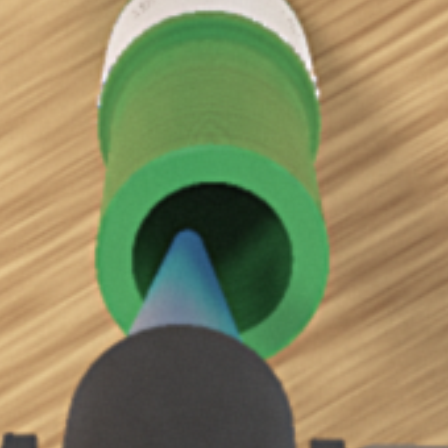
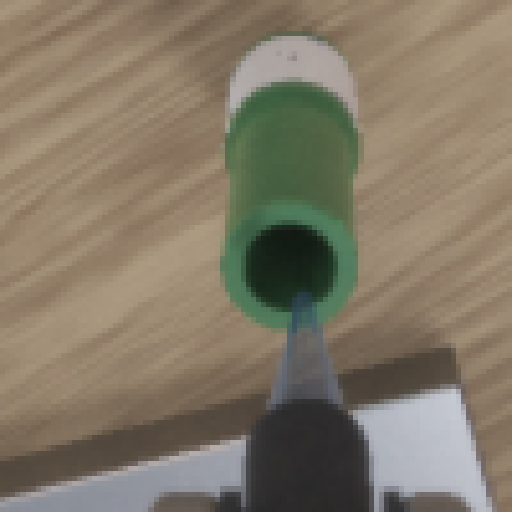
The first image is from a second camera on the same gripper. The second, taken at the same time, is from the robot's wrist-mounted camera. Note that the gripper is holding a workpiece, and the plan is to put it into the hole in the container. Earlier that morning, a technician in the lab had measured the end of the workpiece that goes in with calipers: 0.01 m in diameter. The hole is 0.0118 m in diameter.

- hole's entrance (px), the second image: [289, 267]
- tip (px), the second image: [304, 299]
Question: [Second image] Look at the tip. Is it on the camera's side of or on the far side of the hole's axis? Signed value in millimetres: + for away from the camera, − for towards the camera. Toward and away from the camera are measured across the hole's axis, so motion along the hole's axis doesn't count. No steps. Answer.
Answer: 2.3
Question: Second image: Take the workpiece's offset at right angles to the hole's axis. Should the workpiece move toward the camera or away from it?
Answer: toward
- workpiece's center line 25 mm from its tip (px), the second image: [305, 381]
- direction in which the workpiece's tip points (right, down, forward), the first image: [0.04, -0.18, 0.98]
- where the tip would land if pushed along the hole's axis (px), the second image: [304, 285]
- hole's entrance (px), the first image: [212, 260]
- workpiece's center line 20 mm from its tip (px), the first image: [184, 319]
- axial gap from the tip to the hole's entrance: 4.7 mm
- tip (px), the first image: [187, 244]
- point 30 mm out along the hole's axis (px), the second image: [287, 362]
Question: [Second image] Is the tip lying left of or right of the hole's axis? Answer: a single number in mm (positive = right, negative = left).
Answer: 1.8
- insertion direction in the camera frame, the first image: [0.03, -0.18, 0.98]
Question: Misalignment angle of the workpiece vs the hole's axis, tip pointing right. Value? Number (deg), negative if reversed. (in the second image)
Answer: 0
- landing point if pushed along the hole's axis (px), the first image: [187, 229]
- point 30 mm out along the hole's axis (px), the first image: [215, 378]
